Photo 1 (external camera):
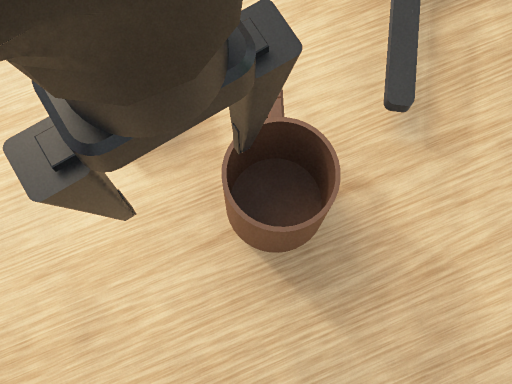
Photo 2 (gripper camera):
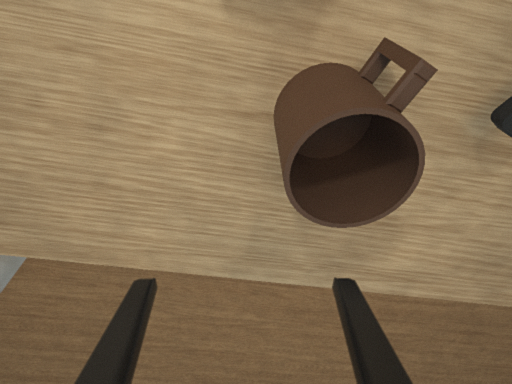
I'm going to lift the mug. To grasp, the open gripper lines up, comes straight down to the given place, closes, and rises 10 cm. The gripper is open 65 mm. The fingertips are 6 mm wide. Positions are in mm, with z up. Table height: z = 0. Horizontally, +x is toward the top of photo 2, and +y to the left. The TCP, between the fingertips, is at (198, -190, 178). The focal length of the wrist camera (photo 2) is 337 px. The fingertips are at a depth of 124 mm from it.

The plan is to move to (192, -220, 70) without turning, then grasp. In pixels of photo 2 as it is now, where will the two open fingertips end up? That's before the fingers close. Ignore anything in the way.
(243, 154) and (343, 155)

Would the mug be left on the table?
No
